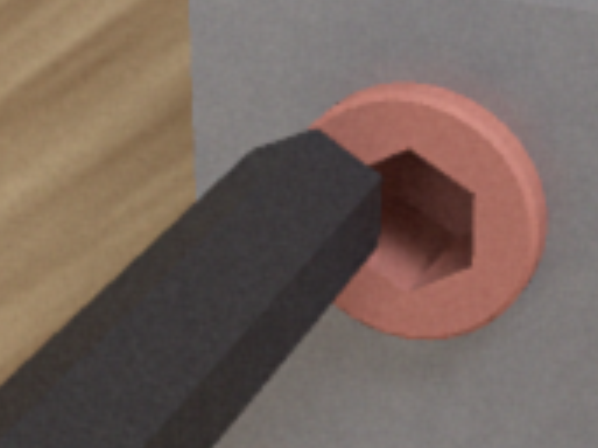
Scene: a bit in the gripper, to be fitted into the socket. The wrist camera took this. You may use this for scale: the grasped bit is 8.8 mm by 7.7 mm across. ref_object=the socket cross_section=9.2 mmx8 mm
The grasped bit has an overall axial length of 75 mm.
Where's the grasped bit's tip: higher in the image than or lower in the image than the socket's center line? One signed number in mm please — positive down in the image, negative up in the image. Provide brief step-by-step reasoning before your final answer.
Tip at (319, 194), socket at (408, 221)
Gap along the axis ≈ 3.2 mm
Pushed straight in, it lands at (338, 177)
Its miss has a component of 42.4 px up in the image
Scale that way ≈ 16.22 px/mm
Offset = 42.4 / 16.22 = 2.6 mm
Final answer: -2.6
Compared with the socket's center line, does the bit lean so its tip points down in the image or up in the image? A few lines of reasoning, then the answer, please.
Tip at (319, 194)
20 mm back along its center line: (167, 356)
If it were straight, that would be at (174, 318)
The difference has a component of 40.0 px down in the image
At about 19.36 px/mm, that's 40.0 / 19.36 = 2.1 mm
Its rear end leans asin(2.1 / 20) = 6° that way, so its tip points up in the image
Final answer: Up
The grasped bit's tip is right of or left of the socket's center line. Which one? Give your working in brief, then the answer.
Tip at (319, 194), socket at (408, 221)
Gap along the axis ≈ 3.2 mm
Pushed straight in, it lands at (338, 177)
Its miss has a component of 64.6 px left
Scale that way ≈ 16.39 px/mm
Offset = 64.6 / 16.39 = 3.9 mm
Final answer: Left
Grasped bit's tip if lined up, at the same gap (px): (391, 238)
